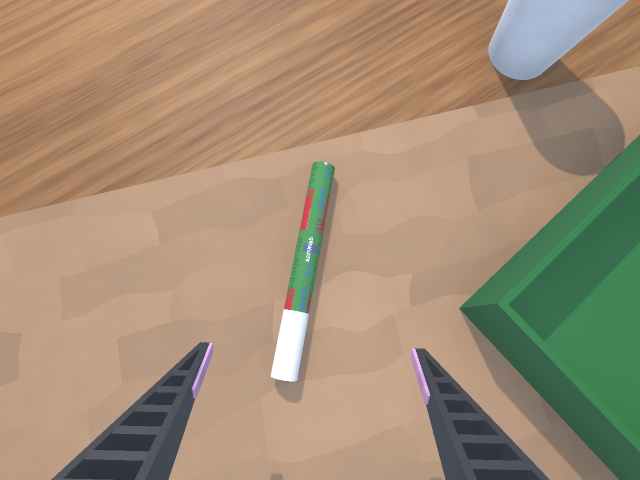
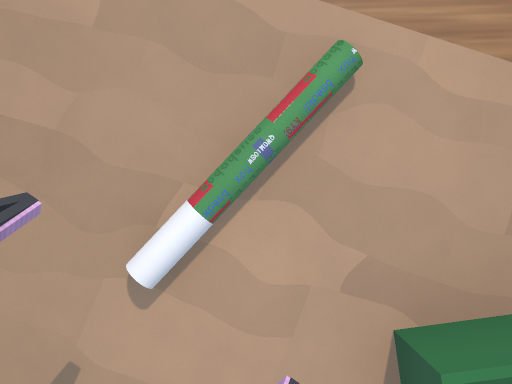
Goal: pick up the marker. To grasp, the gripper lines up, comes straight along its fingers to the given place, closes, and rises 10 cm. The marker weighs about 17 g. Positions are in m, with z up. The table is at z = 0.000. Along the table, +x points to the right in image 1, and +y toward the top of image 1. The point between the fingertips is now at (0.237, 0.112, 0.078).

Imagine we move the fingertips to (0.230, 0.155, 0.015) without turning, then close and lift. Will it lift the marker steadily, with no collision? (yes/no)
no

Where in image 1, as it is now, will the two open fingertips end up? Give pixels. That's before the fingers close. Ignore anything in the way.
(233, 268) and (367, 272)

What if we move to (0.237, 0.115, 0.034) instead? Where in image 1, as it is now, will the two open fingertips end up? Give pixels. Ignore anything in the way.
(236, 335) and (389, 339)

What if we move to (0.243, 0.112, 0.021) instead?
(250, 341) and (394, 345)

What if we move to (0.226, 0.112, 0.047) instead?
(208, 343) and (373, 347)

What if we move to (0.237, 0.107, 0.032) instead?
(235, 350) and (388, 354)

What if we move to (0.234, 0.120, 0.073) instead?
(210, 326) and (398, 332)

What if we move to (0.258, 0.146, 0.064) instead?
(269, 271) and (441, 276)

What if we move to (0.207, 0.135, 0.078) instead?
(146, 291) and (338, 296)
